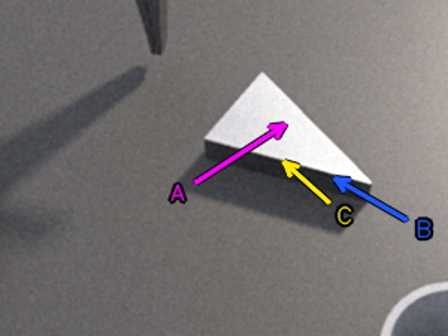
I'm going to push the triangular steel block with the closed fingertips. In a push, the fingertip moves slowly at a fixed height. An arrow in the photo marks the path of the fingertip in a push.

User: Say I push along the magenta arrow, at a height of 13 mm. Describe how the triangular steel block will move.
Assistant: It slides, and turns clockwise by about 35° (seen from above).
